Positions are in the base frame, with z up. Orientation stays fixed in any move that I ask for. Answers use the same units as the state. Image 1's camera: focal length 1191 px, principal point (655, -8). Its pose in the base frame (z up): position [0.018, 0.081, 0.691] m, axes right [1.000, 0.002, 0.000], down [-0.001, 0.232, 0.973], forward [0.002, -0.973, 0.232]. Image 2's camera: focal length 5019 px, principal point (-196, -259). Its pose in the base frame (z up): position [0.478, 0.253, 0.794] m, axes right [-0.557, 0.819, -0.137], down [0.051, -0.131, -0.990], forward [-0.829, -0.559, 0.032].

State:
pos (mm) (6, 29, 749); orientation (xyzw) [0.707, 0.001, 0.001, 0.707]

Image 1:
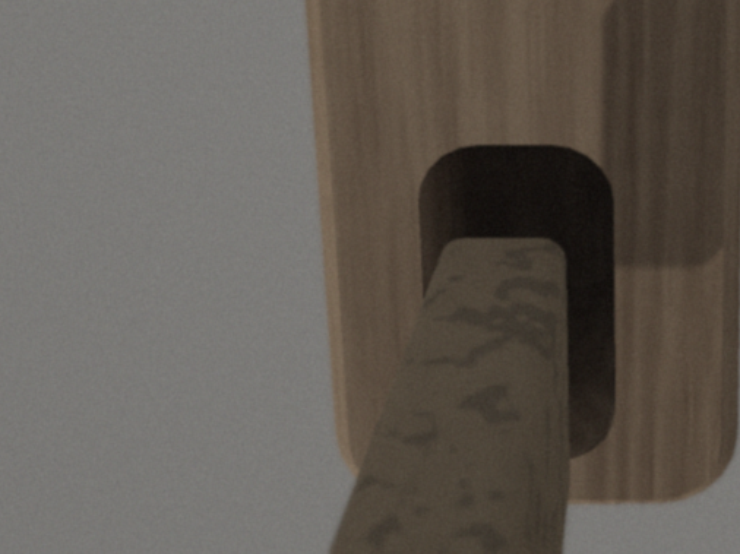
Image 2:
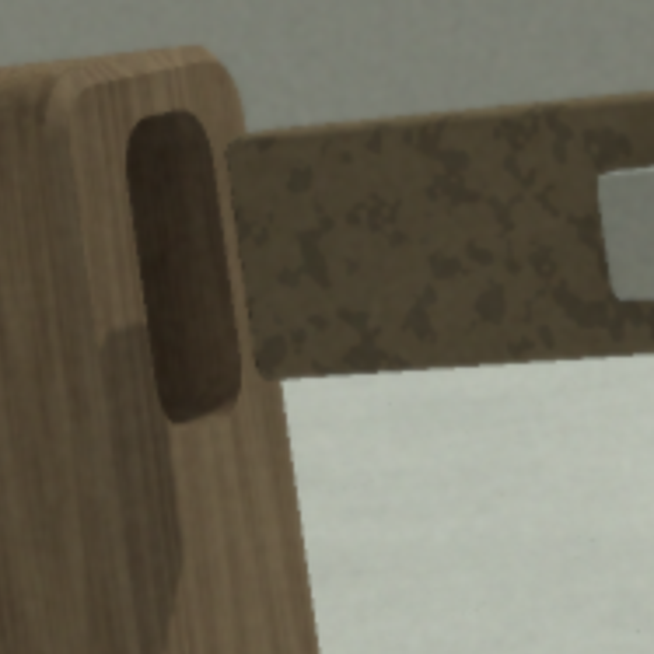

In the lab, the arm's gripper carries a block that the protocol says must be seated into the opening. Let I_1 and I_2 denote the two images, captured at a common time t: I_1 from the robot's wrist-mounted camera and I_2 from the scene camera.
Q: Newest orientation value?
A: [0.707, 0.001, 0.001, 0.707]

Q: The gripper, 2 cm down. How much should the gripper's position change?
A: (0, 0, -20)

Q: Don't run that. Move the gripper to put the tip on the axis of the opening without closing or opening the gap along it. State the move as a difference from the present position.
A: (0, 0, -1)
